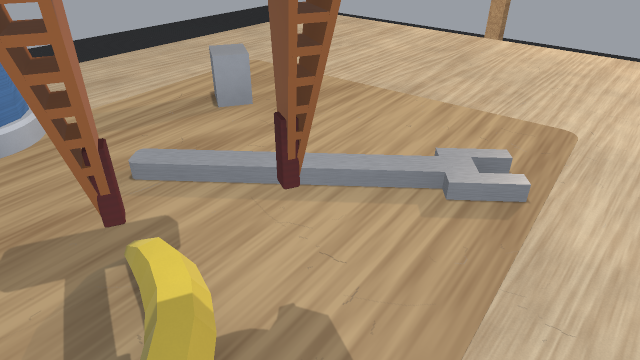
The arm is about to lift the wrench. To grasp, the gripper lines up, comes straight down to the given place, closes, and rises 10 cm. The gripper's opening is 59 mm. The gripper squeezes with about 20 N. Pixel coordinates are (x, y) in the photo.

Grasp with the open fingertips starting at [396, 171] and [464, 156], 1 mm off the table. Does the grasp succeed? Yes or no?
No
